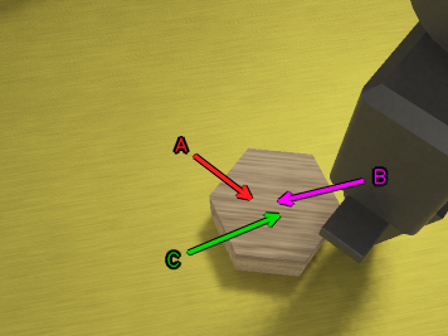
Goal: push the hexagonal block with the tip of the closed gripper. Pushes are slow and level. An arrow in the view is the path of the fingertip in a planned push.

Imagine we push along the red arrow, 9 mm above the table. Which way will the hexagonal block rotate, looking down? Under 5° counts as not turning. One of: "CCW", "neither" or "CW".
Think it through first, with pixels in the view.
The push goes from (195, 156) to (249, 197).
In the view, it goes mostly right.
The center of mass is at (273, 212).
The push's line passes through the center of mass.
Pushing right, through the center of mass, slides it with almost no turn.
Answer: neither
